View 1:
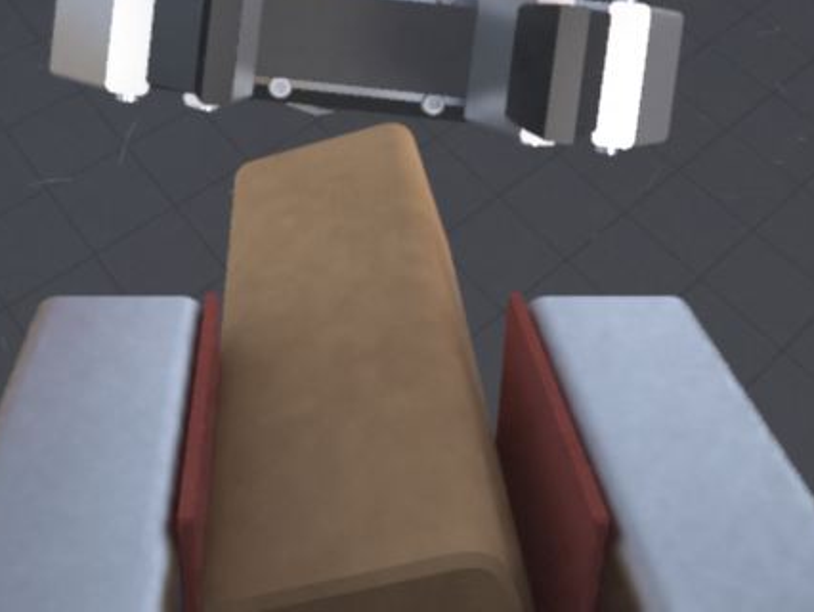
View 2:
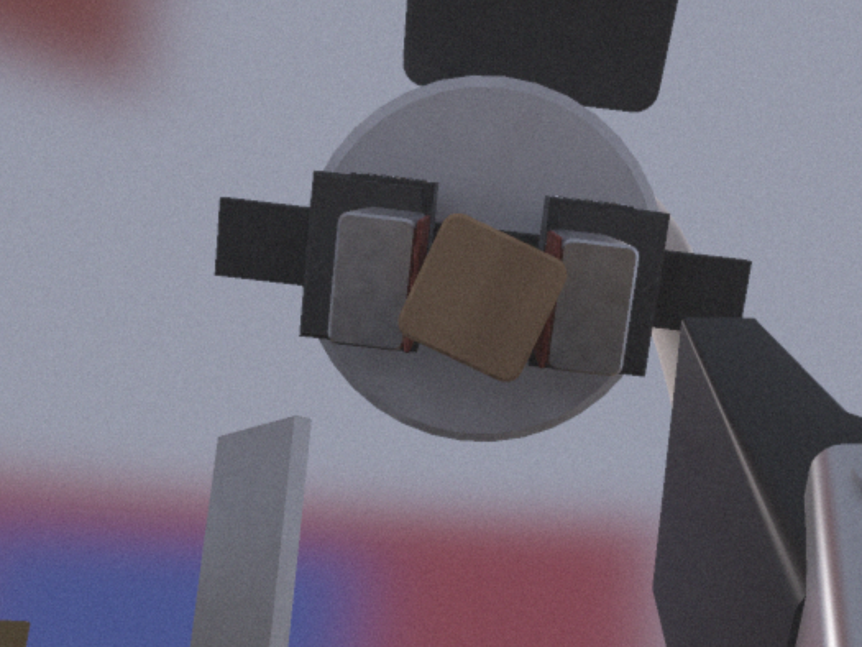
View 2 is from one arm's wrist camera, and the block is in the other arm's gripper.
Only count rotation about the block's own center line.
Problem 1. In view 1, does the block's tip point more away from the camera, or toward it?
away
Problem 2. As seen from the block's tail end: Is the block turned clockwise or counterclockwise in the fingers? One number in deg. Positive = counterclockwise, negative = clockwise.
19
